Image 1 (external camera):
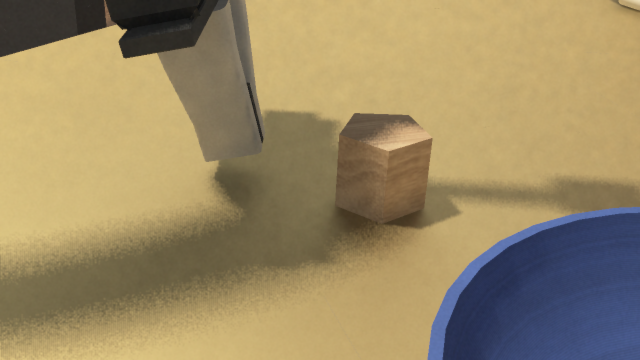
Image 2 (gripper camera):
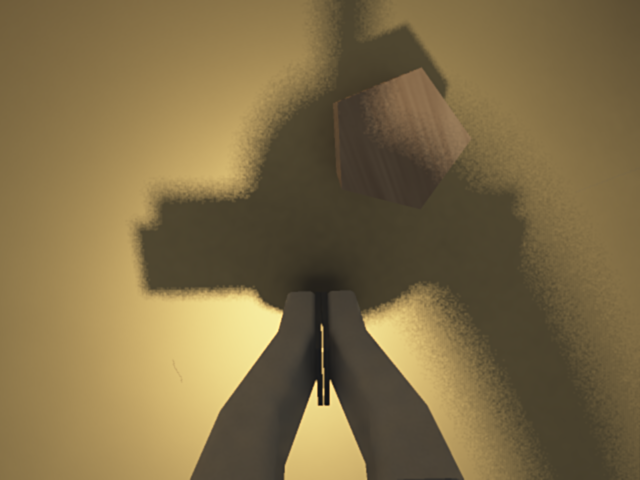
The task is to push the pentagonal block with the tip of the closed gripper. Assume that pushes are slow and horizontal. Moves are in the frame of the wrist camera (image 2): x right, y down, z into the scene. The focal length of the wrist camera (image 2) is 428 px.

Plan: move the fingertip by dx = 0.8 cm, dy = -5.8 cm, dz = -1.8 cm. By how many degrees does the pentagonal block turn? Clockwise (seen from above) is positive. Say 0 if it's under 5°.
32

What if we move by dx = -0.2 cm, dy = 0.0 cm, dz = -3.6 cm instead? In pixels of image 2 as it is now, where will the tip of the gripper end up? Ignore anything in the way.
[312, 347]
